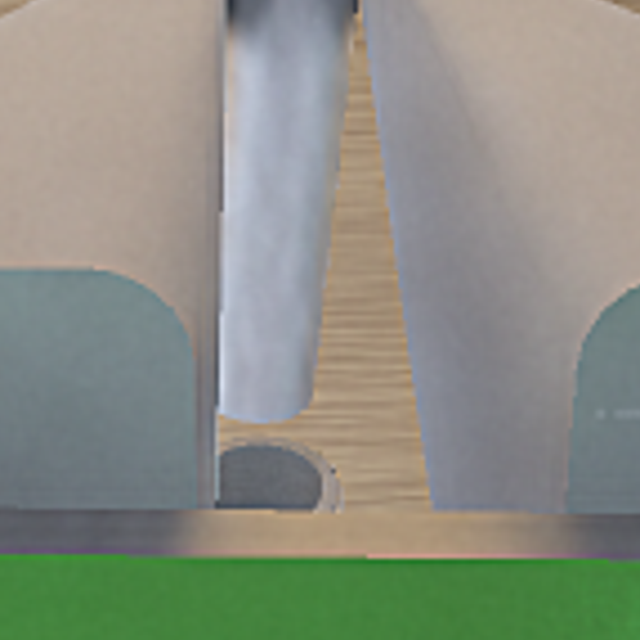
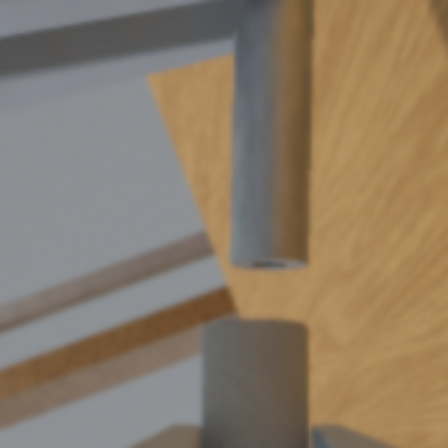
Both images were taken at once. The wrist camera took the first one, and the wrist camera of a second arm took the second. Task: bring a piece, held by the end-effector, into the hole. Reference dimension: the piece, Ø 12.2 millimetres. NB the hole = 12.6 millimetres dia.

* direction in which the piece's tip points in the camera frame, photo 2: [-0.02, 1.00, 0.02]
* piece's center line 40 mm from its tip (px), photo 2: (274, 2)
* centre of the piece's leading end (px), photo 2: (269, 265)
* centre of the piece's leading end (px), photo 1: (252, 385)
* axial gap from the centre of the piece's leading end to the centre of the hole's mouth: 9.7 mm
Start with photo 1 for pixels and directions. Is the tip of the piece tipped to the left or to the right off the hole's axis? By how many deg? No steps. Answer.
left, 5°
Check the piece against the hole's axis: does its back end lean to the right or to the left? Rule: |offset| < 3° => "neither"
right
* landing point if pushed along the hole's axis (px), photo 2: (269, 327)
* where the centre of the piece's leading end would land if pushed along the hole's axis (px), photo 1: (252, 469)
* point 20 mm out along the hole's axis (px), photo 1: (261, 306)
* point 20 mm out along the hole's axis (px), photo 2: (255, 197)
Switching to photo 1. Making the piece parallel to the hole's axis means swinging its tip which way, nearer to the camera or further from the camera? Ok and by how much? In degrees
further, 1°
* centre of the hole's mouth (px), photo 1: (260, 484)
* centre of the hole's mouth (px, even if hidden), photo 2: (255, 327)
